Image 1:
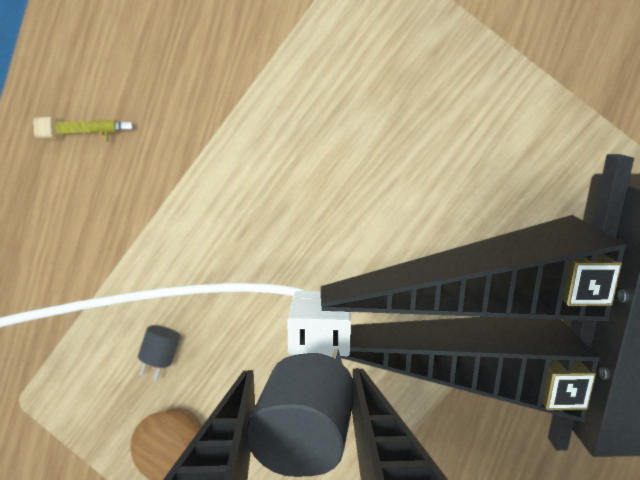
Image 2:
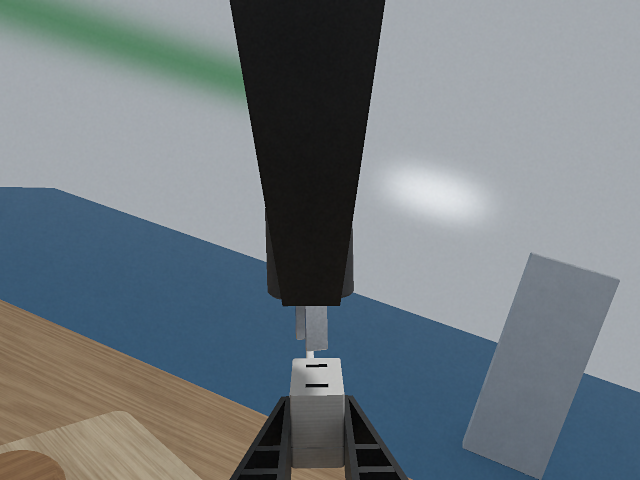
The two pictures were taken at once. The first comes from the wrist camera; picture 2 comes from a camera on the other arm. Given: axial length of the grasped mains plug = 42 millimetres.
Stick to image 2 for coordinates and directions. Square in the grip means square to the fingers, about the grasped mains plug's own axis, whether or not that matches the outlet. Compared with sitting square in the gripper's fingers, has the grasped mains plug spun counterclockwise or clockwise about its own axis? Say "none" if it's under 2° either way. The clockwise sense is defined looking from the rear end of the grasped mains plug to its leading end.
counterclockwise

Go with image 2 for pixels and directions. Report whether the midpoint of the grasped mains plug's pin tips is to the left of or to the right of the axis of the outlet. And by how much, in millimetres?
left, 1.5 mm

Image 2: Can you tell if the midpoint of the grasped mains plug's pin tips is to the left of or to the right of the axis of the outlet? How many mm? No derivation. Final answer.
left, 1.5 mm

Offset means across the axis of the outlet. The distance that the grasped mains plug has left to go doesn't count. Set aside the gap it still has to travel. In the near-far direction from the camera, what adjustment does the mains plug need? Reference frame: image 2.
Move it farther from the camera.

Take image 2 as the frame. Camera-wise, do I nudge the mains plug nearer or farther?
farther

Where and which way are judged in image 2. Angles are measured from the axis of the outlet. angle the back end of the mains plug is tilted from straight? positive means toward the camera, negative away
-8°

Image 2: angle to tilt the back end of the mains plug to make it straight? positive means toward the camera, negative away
+8°

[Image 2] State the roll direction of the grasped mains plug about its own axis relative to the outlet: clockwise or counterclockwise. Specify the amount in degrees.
counterclockwise, 15°
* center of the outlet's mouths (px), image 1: (318, 337)
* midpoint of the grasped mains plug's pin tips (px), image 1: (321, 357)
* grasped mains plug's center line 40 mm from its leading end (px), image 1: (294, 438)
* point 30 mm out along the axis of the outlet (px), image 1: (314, 387)
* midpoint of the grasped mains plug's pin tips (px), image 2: (311, 344)
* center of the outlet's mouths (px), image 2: (316, 375)
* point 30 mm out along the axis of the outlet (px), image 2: (315, 282)
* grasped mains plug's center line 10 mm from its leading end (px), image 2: (310, 311)
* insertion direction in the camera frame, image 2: [0.01, 0.98, 0.21]
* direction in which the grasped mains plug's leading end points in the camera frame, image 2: [0.02, 1.00, 0.07]
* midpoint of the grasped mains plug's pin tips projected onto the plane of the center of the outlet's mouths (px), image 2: (311, 377)
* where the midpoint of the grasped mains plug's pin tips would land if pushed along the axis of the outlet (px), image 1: (322, 341)

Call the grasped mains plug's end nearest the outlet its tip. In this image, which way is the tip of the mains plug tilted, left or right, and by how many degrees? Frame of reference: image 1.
Right, 8 degrees
